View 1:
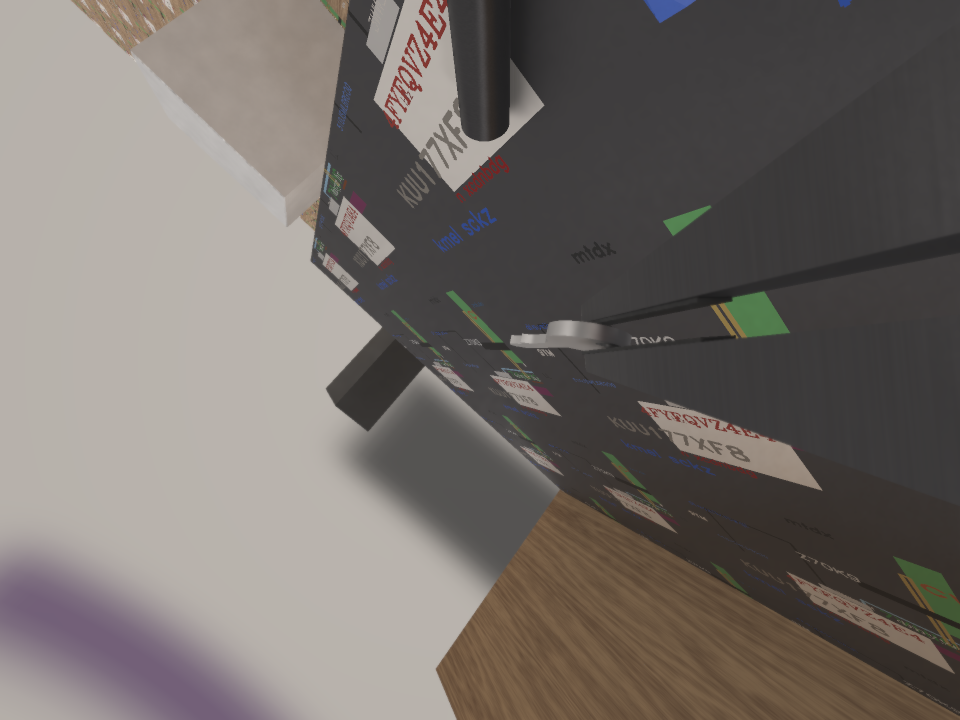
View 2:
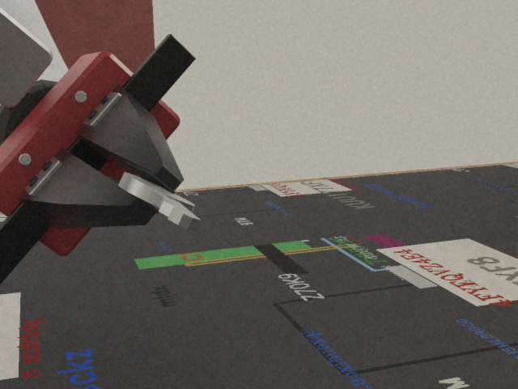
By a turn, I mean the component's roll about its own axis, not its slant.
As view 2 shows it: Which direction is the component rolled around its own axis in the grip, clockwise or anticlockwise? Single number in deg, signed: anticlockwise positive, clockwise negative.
15.8
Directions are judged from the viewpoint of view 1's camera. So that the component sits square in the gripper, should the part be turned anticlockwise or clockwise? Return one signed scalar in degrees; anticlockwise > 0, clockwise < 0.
15.8
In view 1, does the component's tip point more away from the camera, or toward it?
Away
